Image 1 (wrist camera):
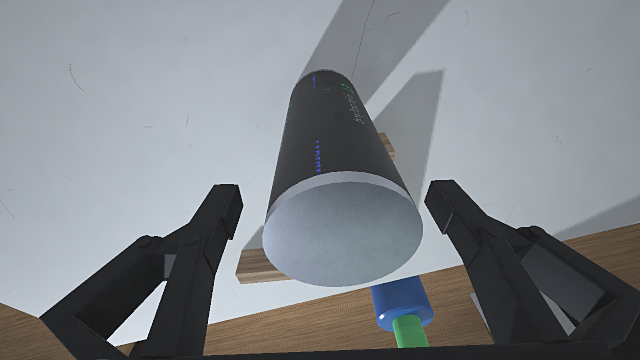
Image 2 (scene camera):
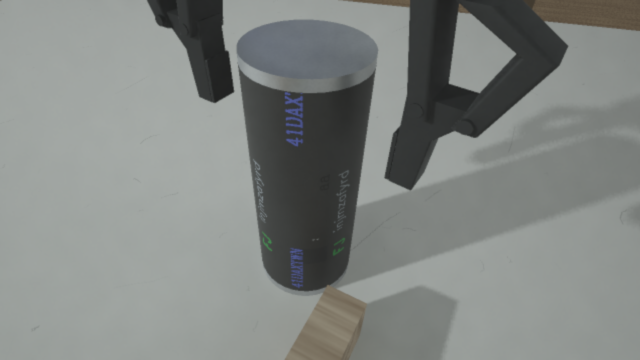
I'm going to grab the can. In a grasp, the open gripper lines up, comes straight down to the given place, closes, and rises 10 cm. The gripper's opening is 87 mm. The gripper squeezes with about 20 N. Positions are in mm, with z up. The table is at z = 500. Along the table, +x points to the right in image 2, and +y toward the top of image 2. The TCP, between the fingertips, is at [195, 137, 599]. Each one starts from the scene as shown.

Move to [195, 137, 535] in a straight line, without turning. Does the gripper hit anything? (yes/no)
yes

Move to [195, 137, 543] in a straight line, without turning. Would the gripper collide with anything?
Yes

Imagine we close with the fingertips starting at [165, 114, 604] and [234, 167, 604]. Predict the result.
It's held firmly, and lifts cleanly.

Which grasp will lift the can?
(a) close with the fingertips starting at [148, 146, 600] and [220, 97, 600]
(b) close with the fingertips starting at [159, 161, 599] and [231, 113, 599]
(b)

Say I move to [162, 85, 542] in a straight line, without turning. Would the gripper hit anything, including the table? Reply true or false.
true

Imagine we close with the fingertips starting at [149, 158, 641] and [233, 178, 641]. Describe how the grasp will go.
The fingers miss it, and close on air.
